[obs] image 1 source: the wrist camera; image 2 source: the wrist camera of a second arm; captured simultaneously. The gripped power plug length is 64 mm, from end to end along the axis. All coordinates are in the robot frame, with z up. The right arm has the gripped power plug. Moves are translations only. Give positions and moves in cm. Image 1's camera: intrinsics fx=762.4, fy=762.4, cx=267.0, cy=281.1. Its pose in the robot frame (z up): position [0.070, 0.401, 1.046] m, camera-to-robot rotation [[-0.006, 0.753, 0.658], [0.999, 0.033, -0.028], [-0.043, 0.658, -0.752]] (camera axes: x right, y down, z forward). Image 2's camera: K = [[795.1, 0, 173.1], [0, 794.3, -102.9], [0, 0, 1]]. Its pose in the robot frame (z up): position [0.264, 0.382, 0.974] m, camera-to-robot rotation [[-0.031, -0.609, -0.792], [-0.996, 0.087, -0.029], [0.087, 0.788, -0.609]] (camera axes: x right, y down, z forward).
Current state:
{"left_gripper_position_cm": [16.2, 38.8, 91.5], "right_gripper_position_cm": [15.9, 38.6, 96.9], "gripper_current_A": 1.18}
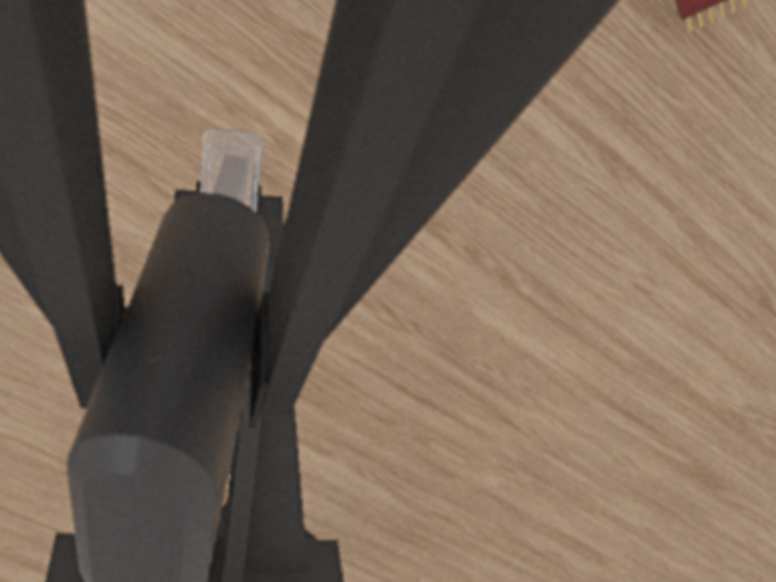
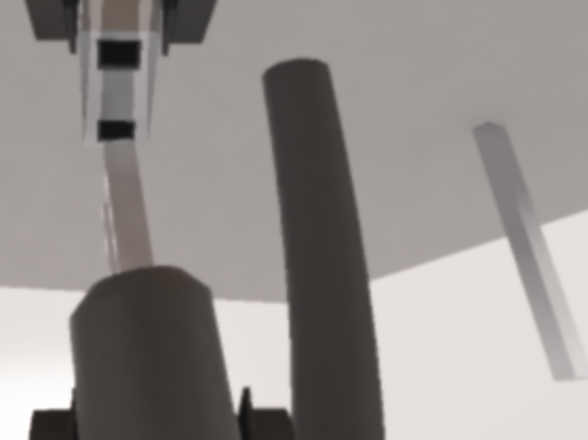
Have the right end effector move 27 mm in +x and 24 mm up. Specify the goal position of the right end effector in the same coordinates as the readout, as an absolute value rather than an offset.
[18.6, 38.6, 99.3]
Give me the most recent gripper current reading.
1.18 A
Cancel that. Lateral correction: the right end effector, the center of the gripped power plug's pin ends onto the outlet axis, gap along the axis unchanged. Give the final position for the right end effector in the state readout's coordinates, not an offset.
[17.6, 38.5, 96.9]
